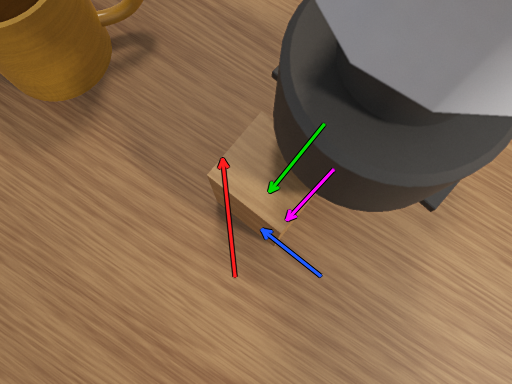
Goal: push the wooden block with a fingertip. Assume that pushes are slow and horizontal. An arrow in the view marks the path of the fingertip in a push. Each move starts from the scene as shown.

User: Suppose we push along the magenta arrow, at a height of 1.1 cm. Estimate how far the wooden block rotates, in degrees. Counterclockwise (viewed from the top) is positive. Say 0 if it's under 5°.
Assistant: -35

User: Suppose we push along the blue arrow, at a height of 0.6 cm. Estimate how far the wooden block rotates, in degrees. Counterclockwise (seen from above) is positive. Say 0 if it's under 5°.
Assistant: -29
